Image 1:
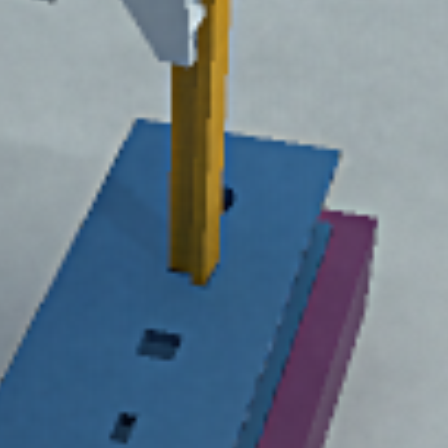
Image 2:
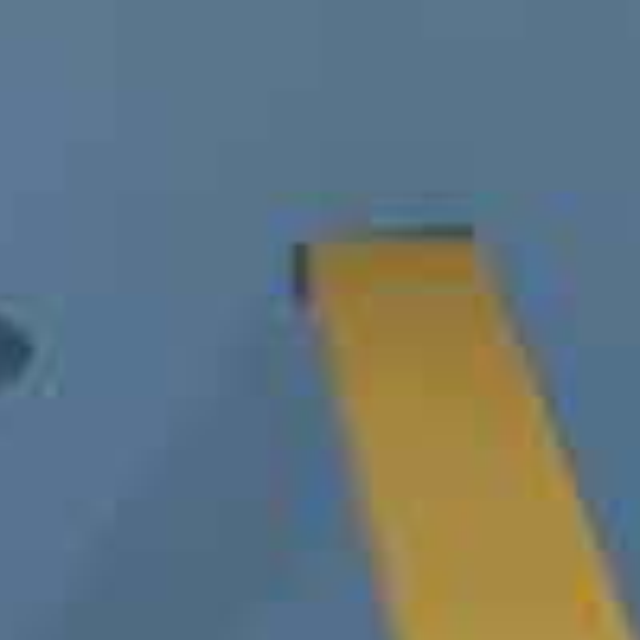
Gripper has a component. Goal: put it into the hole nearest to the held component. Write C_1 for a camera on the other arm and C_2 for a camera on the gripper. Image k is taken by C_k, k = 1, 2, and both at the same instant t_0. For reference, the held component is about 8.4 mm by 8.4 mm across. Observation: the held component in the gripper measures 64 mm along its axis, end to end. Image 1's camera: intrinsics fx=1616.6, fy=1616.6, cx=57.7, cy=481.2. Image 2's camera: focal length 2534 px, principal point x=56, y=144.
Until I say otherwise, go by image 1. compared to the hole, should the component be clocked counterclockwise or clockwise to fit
counterclockwise
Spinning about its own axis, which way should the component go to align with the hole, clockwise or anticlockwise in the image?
It should go anticlockwise.
